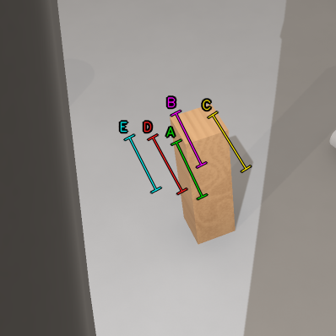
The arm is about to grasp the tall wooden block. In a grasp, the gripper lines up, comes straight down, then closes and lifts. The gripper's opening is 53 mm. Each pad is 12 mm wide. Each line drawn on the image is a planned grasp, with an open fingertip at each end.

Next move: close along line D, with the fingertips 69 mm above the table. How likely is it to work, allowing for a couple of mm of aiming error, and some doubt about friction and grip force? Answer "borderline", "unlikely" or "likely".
unlikely
